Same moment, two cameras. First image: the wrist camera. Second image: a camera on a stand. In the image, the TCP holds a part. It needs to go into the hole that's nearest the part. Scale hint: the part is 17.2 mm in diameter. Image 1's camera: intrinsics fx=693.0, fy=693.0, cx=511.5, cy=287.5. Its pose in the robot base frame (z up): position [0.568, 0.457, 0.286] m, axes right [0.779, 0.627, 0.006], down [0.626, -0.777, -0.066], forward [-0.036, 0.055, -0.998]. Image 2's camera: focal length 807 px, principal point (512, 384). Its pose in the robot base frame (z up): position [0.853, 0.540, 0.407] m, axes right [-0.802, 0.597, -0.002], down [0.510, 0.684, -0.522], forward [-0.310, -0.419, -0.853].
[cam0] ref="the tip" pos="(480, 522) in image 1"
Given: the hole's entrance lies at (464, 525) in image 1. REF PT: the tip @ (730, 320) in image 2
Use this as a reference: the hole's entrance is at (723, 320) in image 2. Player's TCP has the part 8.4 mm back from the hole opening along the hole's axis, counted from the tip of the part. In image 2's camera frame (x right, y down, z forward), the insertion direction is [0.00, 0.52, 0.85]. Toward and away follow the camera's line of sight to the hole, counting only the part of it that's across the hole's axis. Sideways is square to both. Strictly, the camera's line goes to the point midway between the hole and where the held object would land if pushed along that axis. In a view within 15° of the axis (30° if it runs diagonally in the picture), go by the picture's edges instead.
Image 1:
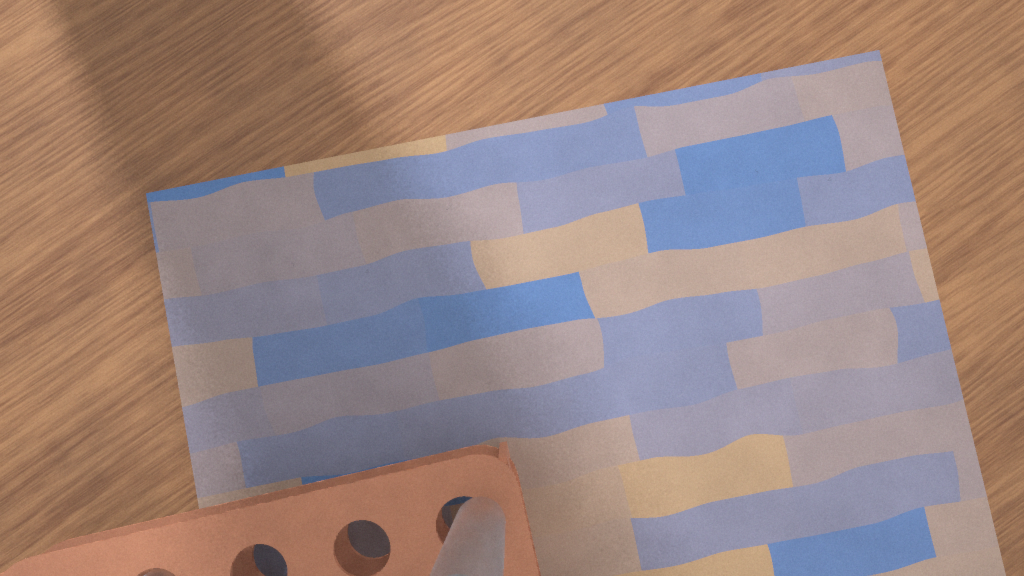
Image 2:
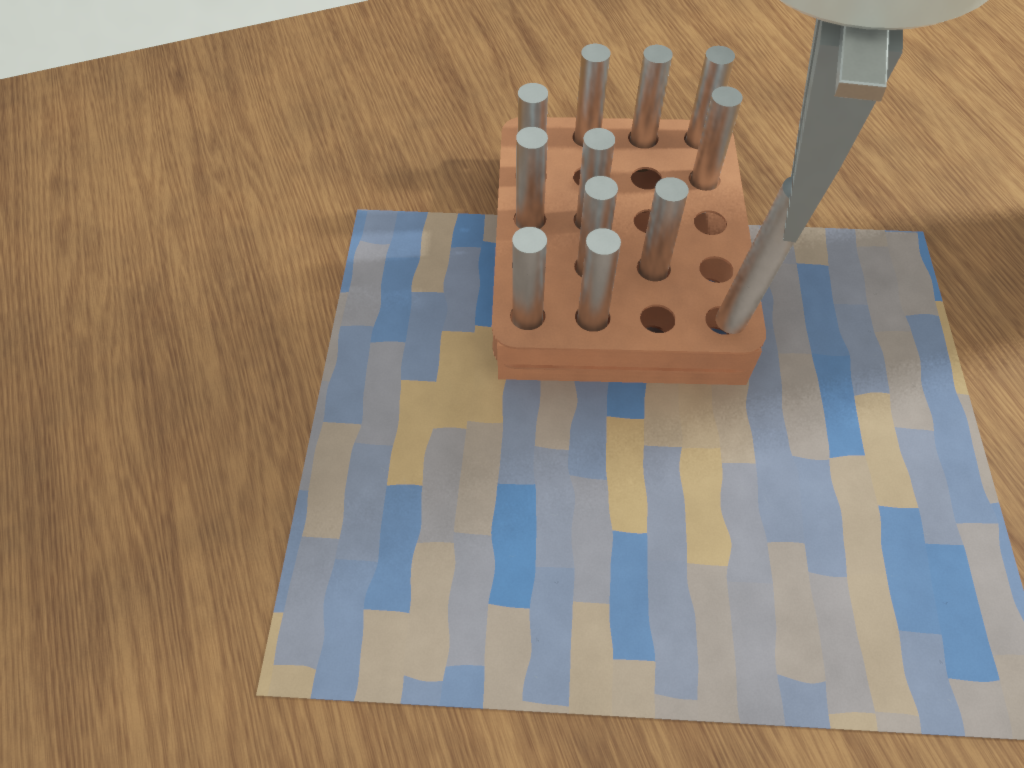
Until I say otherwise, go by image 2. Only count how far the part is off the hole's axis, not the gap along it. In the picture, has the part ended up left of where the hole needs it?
No
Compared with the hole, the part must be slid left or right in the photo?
Left
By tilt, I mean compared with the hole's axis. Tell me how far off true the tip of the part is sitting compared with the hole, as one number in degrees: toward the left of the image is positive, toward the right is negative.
5°
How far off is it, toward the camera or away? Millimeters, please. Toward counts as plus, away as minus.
+5 mm
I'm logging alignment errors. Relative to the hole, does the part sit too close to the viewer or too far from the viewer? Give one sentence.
It sits too close to the viewer.
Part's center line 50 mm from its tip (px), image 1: (472, 557)
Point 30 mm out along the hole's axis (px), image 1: (458, 552)
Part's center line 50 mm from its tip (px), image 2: (762, 263)
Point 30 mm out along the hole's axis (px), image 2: (735, 286)
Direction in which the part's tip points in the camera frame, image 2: [-0.08, 0.51, 0.86]
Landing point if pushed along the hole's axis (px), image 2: (727, 329)
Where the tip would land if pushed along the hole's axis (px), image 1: (481, 516)
